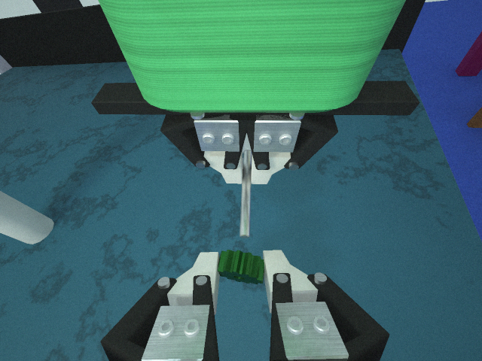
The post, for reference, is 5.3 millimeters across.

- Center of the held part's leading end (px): (242, 257)
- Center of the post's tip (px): (244, 237)
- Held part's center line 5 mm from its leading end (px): (240, 268)
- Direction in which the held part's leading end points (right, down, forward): [0.20, -0.81, 0.55]
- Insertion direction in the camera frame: [0.06, -0.86, 0.50]
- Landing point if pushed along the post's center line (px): (243, 240)
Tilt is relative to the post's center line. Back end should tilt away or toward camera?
away
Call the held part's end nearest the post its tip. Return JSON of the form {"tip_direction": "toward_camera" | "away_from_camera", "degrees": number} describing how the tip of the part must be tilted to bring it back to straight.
{"tip_direction": "toward_camera", "degrees": 4}
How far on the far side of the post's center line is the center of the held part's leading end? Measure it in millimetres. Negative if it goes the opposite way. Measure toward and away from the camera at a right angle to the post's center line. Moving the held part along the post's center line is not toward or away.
5.8
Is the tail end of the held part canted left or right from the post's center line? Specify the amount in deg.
8° left
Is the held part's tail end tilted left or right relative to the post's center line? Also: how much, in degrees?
8° left
